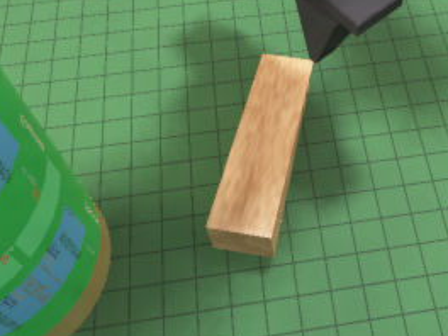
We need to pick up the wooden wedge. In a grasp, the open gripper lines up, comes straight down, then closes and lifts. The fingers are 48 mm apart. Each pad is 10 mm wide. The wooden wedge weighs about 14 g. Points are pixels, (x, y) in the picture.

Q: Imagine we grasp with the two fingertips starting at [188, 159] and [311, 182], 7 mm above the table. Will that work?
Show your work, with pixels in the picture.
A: Way in: clear.
The fingers overlap it by 9 mm from their tips.
Width at the pads: 22 mm
Once gripped, the pads press on it head-on.
Weight: about 14 g
Center of mass: [261, 163], 4 mm horizontally from the middle of where it's gripped
The pads can hold that.
Answer: Yes
